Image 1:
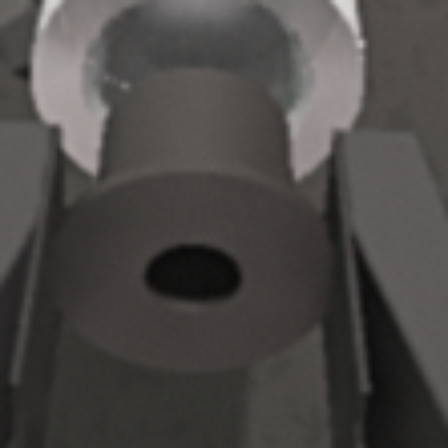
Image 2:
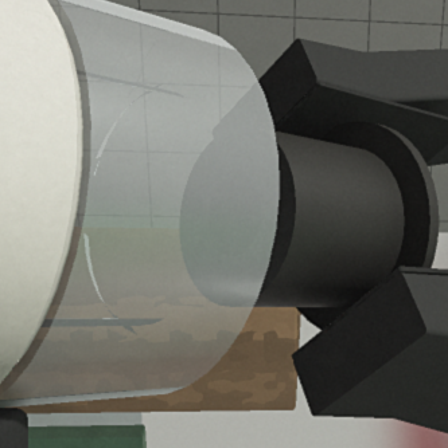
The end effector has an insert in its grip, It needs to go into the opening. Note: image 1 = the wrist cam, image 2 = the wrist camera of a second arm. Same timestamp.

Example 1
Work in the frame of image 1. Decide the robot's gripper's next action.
It's lined up and straight, so push it straight in.
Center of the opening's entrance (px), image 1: (198, 84)
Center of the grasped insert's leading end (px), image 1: (196, 141)
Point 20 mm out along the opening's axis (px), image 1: (195, 185)
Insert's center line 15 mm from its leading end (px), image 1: (194, 224)
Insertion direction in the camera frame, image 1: [0.00, -0.56, 0.83]
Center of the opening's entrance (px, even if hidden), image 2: (157, 207)
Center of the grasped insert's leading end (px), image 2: (234, 215)
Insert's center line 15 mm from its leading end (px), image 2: (316, 223)
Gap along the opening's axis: 11.7 mm
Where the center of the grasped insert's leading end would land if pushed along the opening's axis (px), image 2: (157, 206)
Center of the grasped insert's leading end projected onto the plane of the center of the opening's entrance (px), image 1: (198, 84)
